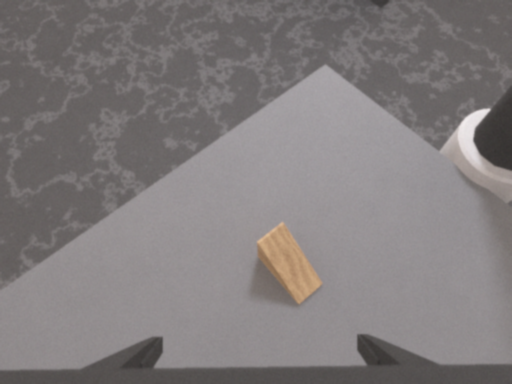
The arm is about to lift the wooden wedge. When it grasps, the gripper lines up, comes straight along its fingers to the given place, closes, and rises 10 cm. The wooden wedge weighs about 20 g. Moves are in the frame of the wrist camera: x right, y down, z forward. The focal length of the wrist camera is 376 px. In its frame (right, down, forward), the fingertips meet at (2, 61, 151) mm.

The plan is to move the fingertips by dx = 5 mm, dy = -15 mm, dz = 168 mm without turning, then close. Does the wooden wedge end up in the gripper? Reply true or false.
false

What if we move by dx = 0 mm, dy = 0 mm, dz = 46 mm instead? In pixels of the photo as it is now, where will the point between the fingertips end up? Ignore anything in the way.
(258, 308)
